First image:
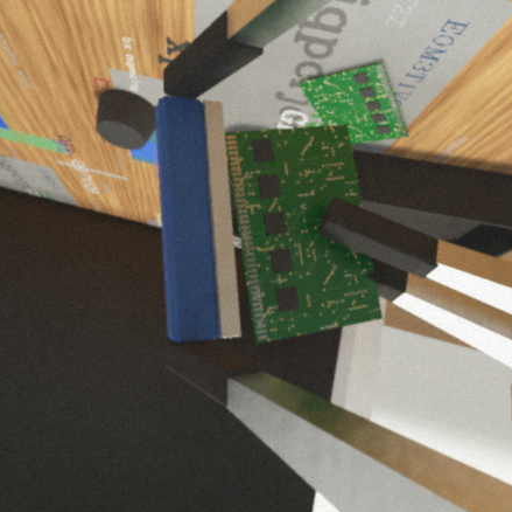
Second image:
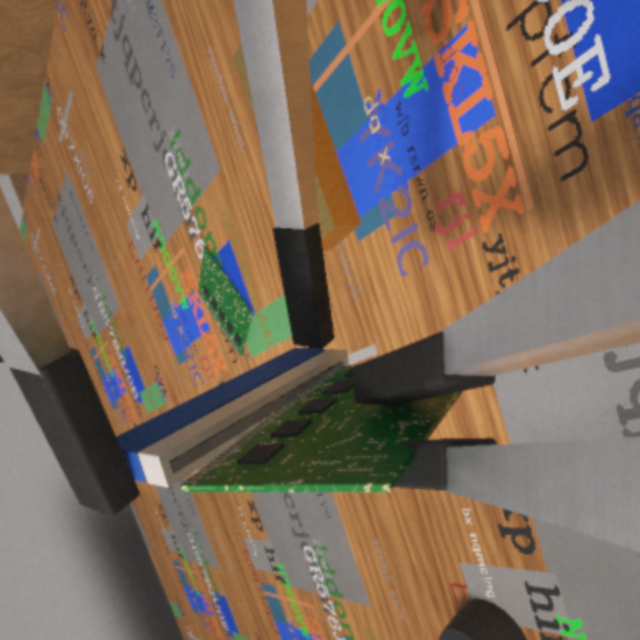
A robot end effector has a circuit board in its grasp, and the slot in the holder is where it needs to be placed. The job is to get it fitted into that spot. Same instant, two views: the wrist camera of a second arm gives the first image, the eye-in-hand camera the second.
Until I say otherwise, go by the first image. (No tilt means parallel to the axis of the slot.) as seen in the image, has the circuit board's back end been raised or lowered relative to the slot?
it's been raised.
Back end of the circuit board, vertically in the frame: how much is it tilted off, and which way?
6°, up
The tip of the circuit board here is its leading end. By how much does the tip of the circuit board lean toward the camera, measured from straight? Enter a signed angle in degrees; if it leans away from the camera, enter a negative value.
-6°
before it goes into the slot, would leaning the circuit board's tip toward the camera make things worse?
no
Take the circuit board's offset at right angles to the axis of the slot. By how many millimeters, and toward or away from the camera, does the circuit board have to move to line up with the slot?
1.2 mm away from the camera.
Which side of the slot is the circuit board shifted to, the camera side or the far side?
The camera side, 1.2 mm.
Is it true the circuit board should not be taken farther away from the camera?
No
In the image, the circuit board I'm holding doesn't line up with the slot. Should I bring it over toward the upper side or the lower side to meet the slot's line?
upper
